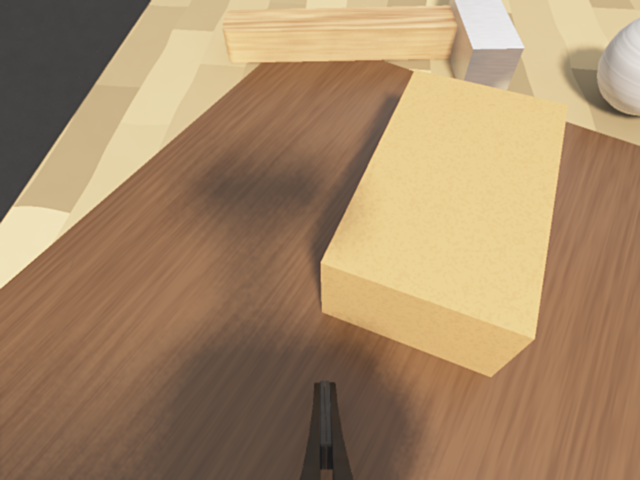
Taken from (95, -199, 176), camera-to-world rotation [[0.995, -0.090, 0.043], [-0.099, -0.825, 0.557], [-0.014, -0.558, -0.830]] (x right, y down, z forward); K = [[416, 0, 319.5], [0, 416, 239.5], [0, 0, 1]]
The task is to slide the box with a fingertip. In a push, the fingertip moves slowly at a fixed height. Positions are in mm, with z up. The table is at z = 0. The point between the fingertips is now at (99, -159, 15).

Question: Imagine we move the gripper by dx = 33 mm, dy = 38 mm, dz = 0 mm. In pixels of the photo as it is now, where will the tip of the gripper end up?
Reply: (392, 292)

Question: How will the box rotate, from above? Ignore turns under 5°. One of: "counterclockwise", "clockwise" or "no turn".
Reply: no turn

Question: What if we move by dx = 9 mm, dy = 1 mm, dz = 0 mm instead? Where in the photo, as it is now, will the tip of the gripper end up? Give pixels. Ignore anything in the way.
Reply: (348, 386)
